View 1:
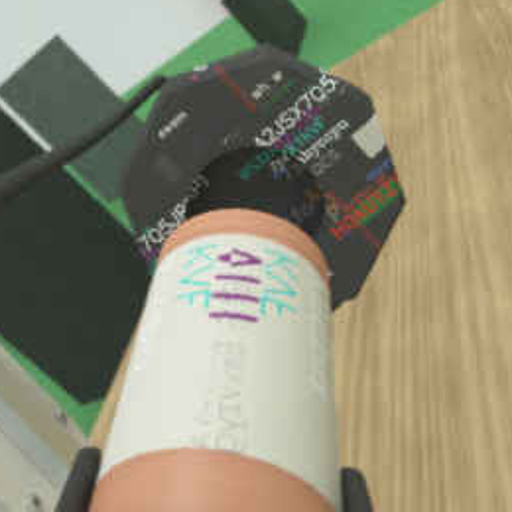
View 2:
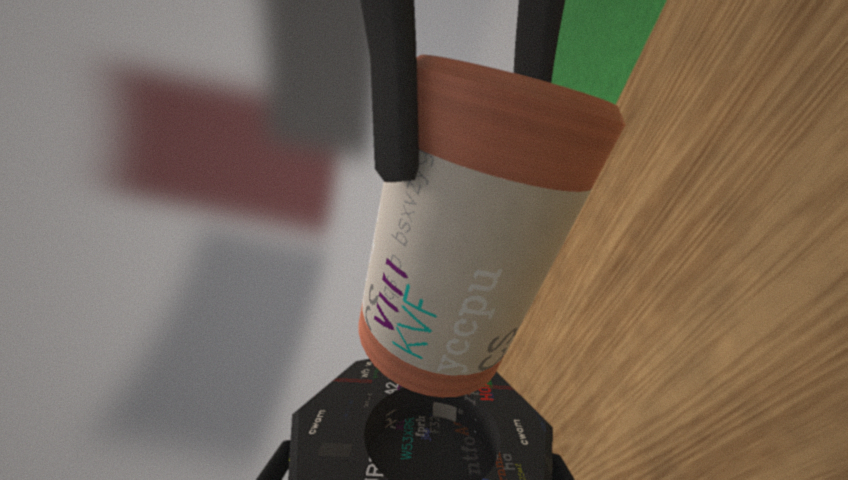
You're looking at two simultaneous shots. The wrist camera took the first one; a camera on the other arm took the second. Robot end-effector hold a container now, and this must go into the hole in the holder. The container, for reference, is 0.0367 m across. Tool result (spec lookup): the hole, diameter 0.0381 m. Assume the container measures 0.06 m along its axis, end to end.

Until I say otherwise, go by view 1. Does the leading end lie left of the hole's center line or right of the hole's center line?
left
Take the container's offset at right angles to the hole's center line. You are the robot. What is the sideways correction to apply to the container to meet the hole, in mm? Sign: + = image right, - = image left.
+3.3 mm
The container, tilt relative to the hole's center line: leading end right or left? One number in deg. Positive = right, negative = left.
5.5
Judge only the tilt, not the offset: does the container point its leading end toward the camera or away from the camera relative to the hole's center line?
toward
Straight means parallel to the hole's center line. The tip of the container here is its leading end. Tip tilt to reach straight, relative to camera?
20.7° away from the camera.
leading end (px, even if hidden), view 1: (243, 267)
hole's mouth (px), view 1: (255, 215)
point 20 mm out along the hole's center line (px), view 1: (257, 247)
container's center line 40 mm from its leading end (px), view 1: (222, 465)
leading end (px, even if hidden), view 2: (428, 335)
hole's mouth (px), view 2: (431, 427)
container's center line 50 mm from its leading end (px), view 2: (494, 141)
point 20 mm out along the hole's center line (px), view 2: (434, 363)
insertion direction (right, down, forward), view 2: [-0.04, 0.98, 0.17]
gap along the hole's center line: 29.5 mm
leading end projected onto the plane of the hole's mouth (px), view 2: (424, 434)
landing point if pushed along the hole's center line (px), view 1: (243, 216)
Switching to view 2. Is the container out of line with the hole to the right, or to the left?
left
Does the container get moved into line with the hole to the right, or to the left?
right
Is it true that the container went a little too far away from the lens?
No
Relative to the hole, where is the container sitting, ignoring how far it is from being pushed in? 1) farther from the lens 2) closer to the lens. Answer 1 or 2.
2
